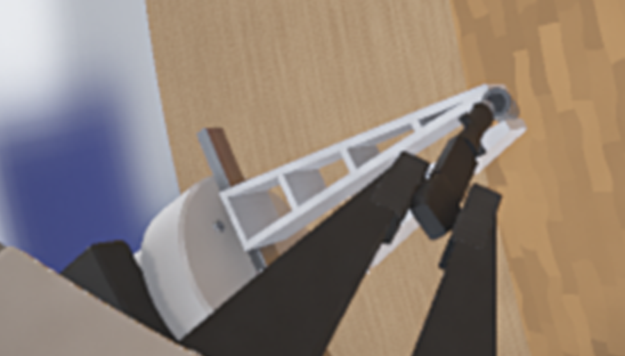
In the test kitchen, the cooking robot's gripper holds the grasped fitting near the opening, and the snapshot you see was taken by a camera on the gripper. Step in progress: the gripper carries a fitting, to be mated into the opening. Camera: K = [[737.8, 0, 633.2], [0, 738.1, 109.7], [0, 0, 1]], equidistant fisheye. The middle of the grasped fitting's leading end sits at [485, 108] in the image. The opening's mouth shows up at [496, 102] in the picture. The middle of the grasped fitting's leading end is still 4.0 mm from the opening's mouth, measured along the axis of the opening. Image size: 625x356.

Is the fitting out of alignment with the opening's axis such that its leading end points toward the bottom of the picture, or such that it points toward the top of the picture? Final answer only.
up

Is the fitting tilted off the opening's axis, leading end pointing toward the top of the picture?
yes

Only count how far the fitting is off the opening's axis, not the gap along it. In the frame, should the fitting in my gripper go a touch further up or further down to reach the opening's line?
up

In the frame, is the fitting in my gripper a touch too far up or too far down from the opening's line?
down
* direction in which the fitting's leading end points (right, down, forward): [-0.01, -0.35, 0.94]
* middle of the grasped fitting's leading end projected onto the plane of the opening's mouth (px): [487, 110]
